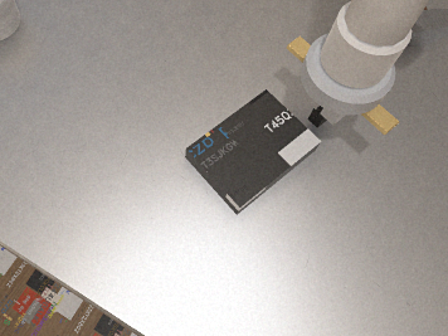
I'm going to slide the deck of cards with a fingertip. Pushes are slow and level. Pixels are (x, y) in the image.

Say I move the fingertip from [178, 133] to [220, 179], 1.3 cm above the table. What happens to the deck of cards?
It slides, and turns counterclockwise by about 35° (seen from above).
